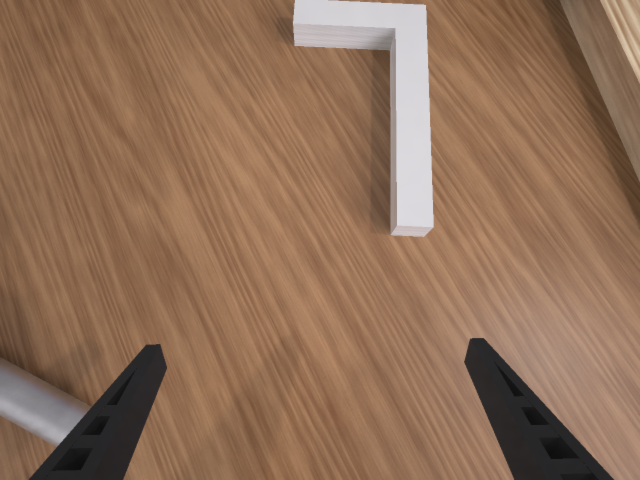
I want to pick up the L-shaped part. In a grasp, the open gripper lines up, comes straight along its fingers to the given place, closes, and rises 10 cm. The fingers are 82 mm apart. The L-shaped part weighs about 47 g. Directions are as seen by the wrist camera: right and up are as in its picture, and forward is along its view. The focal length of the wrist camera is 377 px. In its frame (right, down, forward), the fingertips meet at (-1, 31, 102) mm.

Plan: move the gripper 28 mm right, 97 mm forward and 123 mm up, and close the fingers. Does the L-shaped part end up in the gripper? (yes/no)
yes

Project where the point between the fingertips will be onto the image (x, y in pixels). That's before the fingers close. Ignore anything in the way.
(372, 65)

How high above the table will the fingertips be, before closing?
18 mm

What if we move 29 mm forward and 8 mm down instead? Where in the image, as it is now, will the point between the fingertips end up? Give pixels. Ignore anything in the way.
(317, 351)

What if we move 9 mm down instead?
(316, 388)

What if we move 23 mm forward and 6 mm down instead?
(317, 348)

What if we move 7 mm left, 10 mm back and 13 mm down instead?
(287, 419)

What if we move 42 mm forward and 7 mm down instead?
(317, 338)

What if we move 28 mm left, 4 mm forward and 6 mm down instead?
(218, 369)

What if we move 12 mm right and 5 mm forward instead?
(358, 348)
